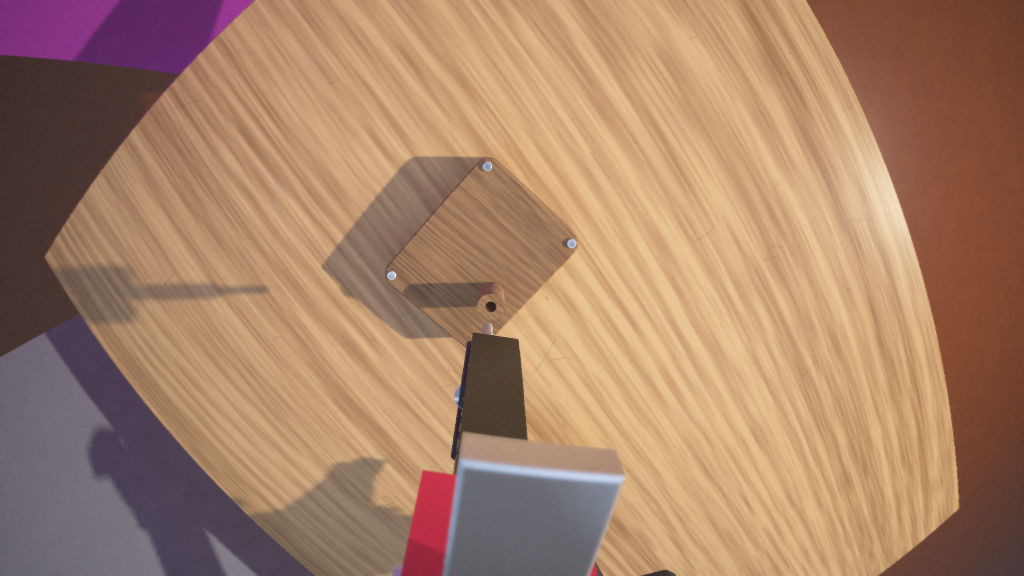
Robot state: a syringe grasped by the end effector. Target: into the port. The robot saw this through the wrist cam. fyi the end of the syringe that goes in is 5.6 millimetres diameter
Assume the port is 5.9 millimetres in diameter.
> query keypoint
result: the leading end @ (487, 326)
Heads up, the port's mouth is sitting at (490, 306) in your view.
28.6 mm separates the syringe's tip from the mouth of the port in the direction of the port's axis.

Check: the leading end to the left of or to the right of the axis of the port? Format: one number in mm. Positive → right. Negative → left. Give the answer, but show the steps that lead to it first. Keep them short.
Leading end at (487, 326), port at (490, 306)
Gap along the axis ≈ 28.6 mm
Pushed straight in, it lands at (488, 307)
Its miss has a component of 2.0 px left
Scale that way ≈ 1.9 px/mm
Offset = 2.0 / 1.9 = 1.1 mm
Answer: -1.1
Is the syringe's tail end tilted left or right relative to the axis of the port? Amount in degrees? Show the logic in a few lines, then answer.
Leading end at (487, 326)
10 mm back along its center line: (487, 334)
If it were straight, that would be at (487, 334)
The difference has a component of 0.0 px left
At about 2.2 px/mm, that's 0.0 / 2.2 = 0.0 mm
Its tail end leans asin(0.0 / 10) = 0° that way
Answer: 0°
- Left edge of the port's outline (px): (485, 306)
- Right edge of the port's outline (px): (496, 307)
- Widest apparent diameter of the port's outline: 11 px
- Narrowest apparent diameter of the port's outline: 11 px
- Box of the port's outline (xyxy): [485, 301, 496, 312]
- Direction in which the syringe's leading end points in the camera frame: [-0.02, -0.28, 0.96]
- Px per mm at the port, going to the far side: 1.8
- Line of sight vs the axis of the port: 18°
